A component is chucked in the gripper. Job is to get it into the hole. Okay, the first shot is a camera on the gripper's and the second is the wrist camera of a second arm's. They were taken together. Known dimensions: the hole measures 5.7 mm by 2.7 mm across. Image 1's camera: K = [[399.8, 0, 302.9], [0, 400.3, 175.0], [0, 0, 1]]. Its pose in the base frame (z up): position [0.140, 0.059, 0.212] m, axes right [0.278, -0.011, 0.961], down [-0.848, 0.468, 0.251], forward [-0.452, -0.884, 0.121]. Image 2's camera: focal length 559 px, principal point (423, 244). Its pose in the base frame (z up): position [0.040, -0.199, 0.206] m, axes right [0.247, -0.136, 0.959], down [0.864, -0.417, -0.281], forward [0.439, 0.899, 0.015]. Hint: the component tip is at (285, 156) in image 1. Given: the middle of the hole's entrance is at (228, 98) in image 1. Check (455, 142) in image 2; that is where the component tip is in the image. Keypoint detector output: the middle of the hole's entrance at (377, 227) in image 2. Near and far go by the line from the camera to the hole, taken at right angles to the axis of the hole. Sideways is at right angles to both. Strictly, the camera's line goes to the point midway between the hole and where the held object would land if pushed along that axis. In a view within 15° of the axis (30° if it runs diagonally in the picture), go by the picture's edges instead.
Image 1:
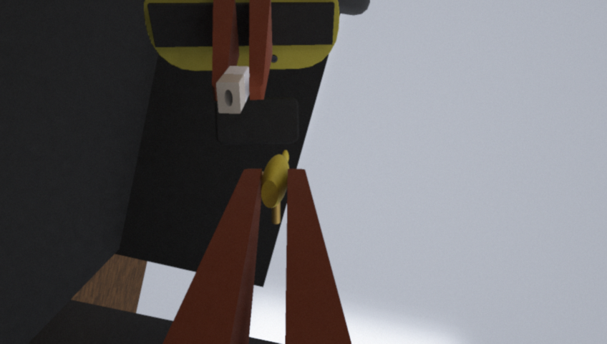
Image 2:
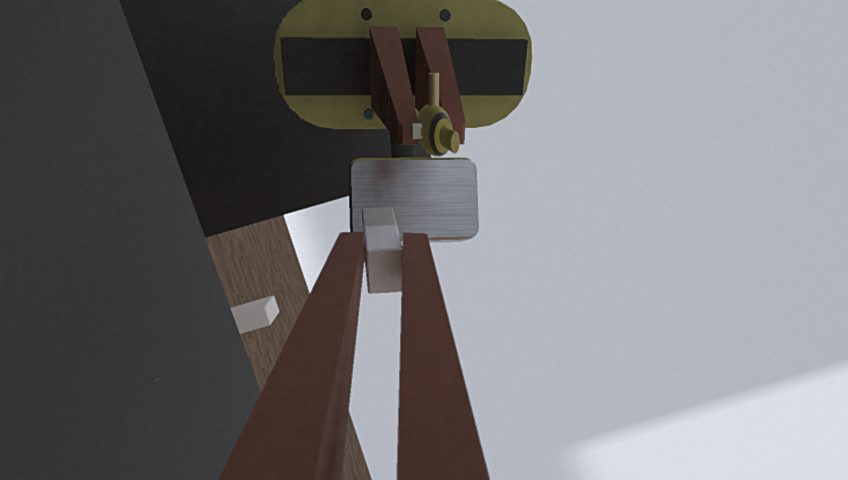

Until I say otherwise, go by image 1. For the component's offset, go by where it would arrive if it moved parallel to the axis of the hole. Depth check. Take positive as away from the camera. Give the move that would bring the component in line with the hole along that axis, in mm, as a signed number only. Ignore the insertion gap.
-13.7
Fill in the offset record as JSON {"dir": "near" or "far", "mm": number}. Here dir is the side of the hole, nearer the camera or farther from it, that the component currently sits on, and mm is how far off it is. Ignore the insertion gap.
{"dir": "far", "mm": 13.7}
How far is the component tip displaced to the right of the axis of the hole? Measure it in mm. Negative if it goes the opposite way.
24.6
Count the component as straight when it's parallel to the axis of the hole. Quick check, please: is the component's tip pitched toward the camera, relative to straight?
No
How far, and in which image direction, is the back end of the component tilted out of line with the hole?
7° to the left
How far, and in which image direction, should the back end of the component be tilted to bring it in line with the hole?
7° to the right
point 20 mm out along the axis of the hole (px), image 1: (216, 118)
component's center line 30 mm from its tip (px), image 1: (270, 192)
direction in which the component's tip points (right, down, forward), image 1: [0.11, -0.39, 0.91]
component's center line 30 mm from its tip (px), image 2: (425, 125)
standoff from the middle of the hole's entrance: 0.4 mm
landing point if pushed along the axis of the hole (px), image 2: (455, 143)
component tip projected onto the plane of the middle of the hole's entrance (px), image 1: (285, 156)
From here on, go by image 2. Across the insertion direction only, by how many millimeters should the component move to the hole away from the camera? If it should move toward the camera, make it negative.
+12.7 mm
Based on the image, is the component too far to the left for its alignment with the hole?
No
